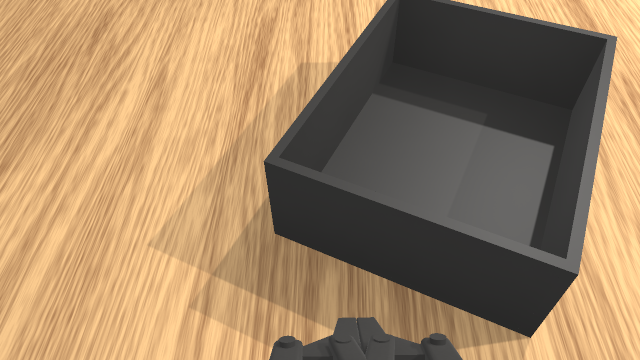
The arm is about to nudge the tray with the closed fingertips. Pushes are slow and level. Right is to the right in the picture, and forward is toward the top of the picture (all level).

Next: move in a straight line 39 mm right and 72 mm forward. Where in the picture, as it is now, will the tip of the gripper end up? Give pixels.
(442, 170)

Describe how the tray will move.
It slides along with almost no turn.
